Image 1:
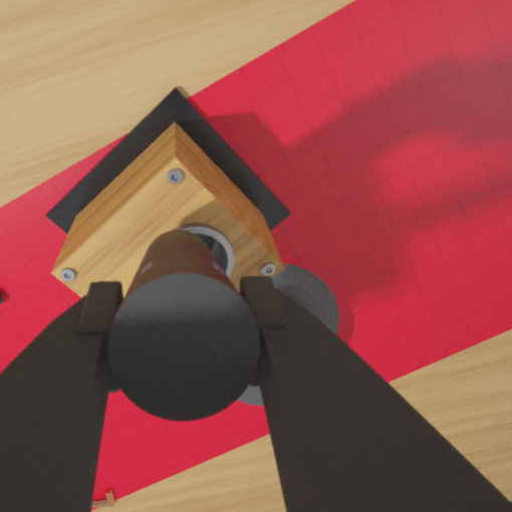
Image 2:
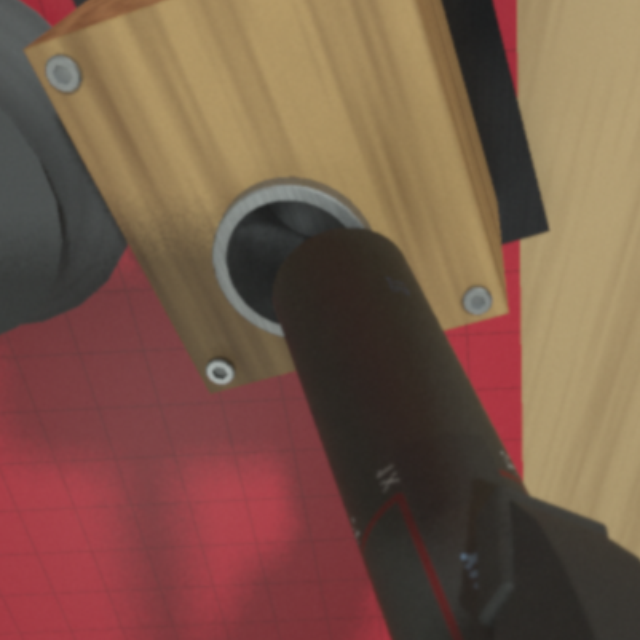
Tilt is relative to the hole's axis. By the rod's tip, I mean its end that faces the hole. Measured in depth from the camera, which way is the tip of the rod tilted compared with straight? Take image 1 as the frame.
Away from the camera

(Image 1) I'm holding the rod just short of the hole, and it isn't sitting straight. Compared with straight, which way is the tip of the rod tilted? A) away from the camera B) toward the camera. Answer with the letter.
A

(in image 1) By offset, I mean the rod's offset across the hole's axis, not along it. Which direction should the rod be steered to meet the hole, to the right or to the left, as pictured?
It should be steered to the right.

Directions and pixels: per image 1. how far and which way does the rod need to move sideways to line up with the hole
7.3 mm right

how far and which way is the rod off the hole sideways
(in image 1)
7.3 mm left

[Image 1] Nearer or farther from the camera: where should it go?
farther

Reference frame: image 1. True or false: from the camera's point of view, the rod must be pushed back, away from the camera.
True

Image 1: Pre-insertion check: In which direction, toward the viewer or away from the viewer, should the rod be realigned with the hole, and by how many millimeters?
Away from the viewer, 9.1 mm
